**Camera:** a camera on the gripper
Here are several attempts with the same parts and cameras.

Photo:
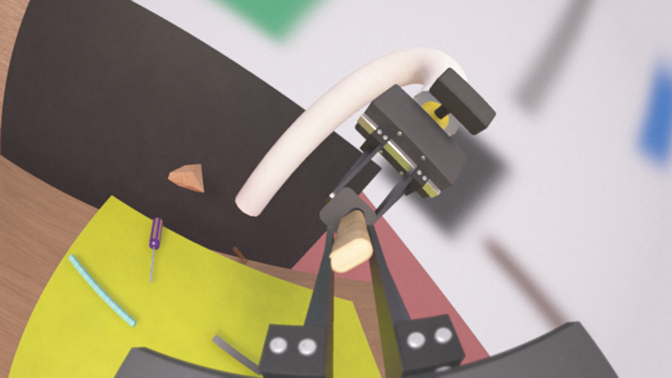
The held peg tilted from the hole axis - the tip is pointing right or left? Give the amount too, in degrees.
2° right

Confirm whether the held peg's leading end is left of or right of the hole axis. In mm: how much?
0.3 mm left

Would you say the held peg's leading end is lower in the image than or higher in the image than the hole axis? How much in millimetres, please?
0.2 mm higher
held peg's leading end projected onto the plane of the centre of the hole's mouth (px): (351,219)
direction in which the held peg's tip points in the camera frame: [0.07, -0.04, 1.00]

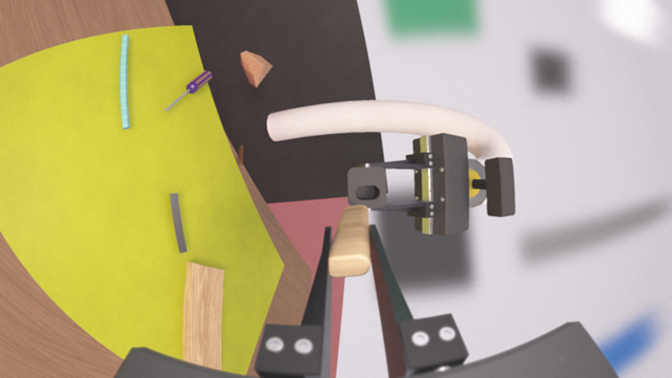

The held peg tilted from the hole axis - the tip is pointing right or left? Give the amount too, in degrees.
5° right

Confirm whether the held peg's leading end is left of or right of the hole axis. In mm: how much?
12.5 mm left

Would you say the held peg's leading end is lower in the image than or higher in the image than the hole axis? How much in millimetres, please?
13.8 mm lower
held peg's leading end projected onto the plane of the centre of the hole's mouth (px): (354,207)
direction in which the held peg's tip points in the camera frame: [0.12, -0.17, 0.98]

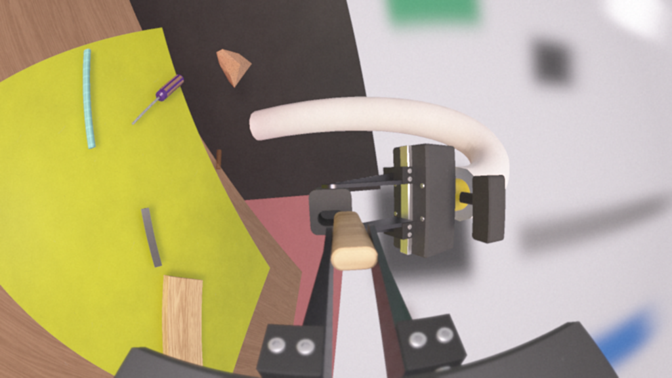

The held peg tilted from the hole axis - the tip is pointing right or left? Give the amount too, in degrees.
1° left

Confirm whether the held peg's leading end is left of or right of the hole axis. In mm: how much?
12.7 mm right

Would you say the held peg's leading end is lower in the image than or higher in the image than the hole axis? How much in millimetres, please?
0.9 mm higher
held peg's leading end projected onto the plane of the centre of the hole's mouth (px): (346,217)
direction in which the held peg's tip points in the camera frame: [0.01, -0.07, 1.00]

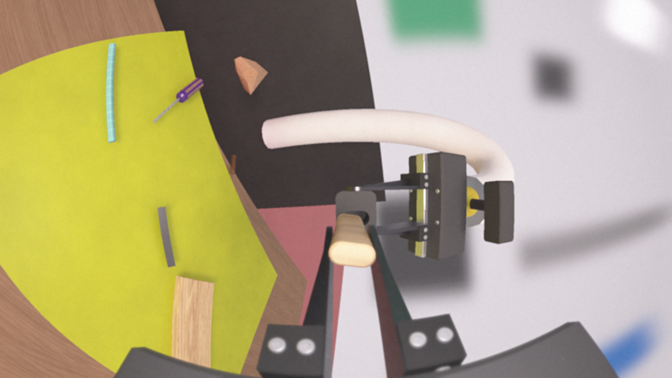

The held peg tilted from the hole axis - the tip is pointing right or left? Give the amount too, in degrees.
1° right

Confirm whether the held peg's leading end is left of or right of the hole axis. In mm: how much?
6.4 mm left

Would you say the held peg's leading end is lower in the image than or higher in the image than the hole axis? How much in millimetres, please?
0.1 mm lower
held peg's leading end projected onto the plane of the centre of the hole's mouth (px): (348,218)
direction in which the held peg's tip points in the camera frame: [0.04, -0.03, 1.00]

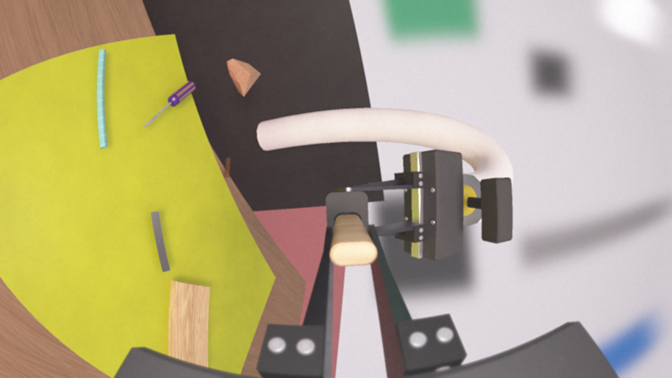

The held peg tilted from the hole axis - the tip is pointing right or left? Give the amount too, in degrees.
0°

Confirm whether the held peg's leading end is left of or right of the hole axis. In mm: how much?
0.0 mm

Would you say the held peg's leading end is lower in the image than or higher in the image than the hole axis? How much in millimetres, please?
0.0 mm
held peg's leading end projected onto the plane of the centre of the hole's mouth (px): (347,220)
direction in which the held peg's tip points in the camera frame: [0.02, -0.02, 1.00]
